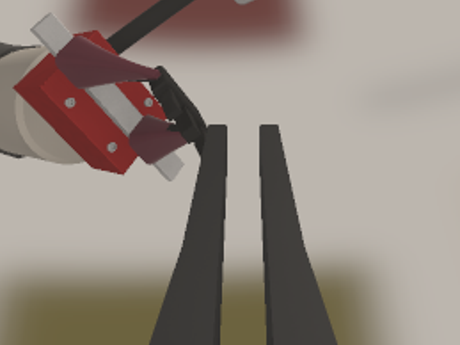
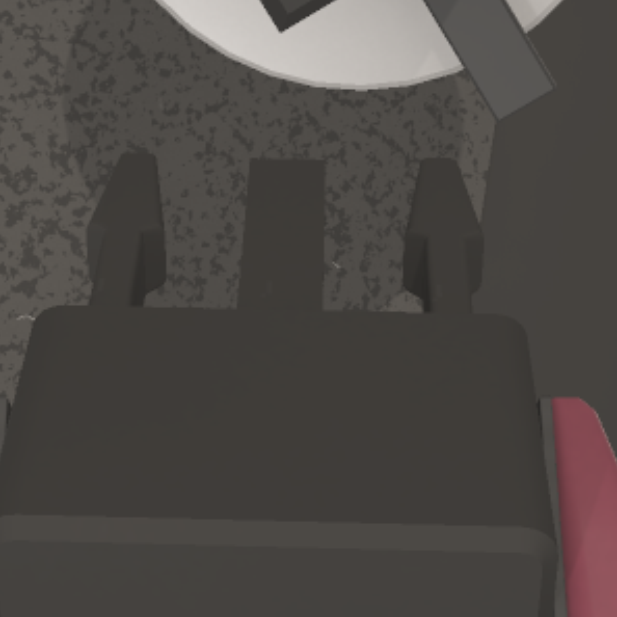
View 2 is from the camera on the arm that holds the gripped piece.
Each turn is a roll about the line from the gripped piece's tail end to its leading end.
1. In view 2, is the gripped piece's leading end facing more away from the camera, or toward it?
away
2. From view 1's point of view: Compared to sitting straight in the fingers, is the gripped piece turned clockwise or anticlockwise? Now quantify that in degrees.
anticlockwise, 0.2 degrees
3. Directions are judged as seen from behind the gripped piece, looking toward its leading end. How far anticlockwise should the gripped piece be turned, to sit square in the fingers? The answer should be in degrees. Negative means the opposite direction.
0.2
